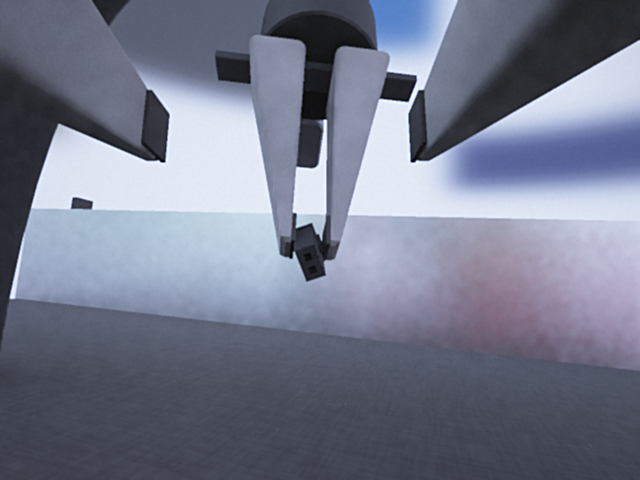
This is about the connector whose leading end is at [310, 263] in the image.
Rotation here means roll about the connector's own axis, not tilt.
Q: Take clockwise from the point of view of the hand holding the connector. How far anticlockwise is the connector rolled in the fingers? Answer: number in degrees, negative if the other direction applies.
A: -25
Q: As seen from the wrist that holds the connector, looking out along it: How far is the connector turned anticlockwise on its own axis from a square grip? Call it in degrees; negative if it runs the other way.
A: -25
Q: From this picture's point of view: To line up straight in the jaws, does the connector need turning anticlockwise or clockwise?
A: clockwise
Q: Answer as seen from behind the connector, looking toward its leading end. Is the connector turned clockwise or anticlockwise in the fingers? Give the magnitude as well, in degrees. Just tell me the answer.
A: clockwise, 25°
